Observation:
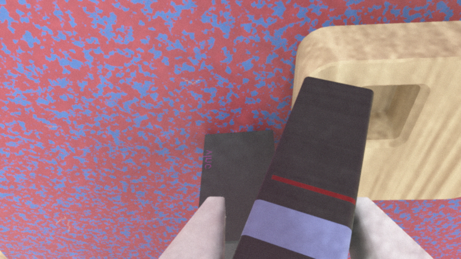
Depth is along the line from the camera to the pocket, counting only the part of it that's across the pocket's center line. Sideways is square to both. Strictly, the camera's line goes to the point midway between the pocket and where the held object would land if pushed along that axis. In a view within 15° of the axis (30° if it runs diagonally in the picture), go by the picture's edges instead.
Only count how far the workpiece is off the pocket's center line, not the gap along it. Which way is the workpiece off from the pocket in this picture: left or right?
left
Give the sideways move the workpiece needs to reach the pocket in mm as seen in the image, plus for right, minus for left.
+13 mm
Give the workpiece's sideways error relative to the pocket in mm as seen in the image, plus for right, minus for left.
-13 mm
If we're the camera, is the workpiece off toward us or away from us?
toward us
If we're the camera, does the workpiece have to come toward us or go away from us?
away from us
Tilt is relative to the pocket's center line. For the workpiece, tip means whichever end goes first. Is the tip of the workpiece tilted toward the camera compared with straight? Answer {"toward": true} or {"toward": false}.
{"toward": false}
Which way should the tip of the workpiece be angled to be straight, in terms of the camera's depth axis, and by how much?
Toward the camera, 12.1°
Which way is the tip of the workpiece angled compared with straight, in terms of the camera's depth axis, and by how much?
Away from the camera, 12.1°
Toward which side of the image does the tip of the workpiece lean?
Right
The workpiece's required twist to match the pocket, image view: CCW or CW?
CCW
